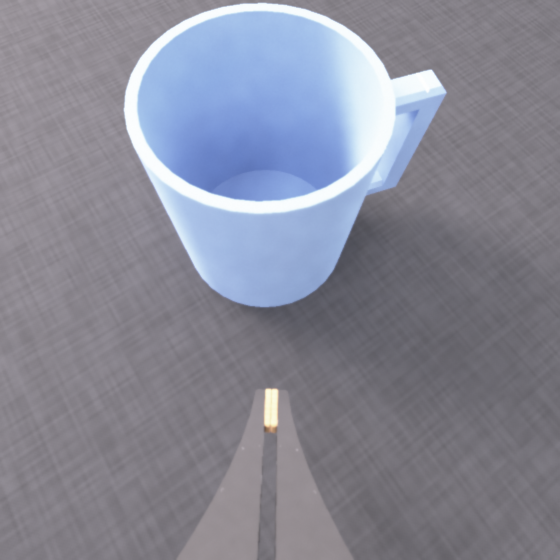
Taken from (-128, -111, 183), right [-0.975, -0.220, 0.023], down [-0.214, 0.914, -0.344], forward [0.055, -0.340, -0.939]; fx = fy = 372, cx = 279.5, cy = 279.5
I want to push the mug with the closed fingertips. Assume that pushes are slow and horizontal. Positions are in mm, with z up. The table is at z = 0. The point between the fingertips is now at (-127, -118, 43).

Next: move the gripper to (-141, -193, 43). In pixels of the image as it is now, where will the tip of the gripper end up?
(344, 223)

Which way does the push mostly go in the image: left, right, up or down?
up

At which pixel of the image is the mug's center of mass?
(276, 188)

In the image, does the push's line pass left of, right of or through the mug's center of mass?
Right of it

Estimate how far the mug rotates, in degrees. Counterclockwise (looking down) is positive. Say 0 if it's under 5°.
19

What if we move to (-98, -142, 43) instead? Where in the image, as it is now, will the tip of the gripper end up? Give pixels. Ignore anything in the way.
(213, 312)

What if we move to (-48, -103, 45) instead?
(44, 385)
